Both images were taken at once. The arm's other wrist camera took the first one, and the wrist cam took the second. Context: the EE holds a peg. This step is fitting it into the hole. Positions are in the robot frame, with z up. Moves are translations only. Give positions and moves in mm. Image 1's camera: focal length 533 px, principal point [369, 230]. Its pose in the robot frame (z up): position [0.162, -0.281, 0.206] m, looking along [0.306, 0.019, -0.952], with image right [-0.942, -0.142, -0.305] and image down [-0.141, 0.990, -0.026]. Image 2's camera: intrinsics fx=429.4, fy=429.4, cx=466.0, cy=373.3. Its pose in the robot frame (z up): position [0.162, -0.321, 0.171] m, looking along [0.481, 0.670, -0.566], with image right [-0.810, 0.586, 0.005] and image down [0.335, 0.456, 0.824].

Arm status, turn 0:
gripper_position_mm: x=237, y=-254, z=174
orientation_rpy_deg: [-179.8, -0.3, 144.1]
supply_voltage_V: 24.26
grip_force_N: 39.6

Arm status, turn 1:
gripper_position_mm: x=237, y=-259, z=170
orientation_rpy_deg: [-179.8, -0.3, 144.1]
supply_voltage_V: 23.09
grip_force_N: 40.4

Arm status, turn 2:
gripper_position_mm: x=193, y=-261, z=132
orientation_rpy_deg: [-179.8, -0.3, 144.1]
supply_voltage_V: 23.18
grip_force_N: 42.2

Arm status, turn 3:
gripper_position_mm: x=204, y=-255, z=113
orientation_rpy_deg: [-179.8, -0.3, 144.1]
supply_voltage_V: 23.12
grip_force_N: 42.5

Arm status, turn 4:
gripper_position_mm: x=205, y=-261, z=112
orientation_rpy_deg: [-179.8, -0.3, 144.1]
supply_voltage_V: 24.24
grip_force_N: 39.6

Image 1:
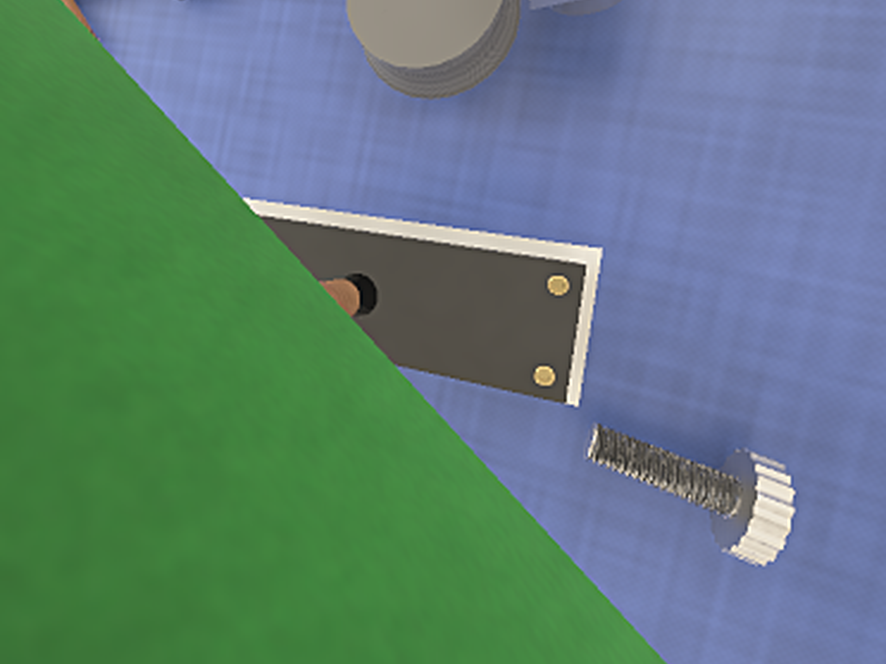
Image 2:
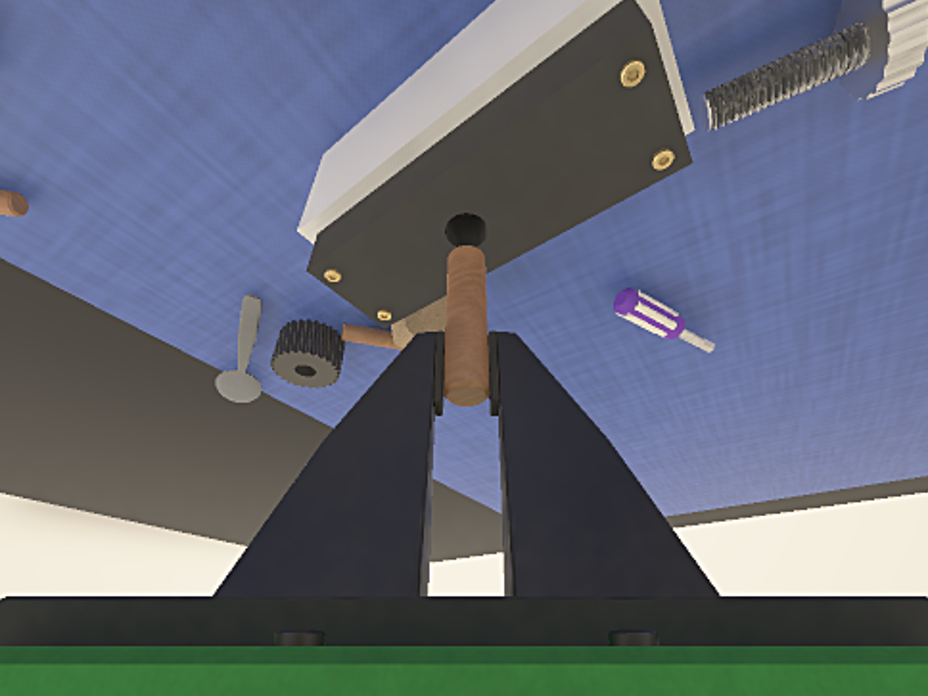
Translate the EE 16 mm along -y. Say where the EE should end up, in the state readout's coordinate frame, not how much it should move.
x=205, y=-277, z=112
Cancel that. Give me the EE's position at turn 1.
x=237, y=-259, z=170
